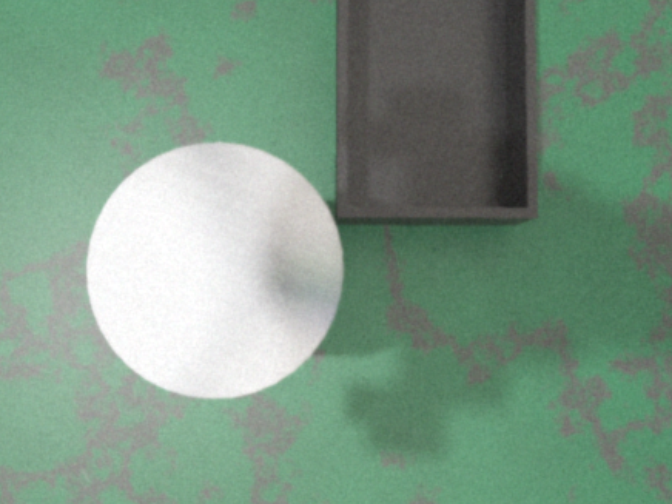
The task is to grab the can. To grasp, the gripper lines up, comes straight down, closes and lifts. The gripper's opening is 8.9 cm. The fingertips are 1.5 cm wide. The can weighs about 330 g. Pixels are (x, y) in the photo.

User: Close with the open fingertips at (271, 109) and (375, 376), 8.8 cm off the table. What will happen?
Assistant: It slips out as the fingers close.
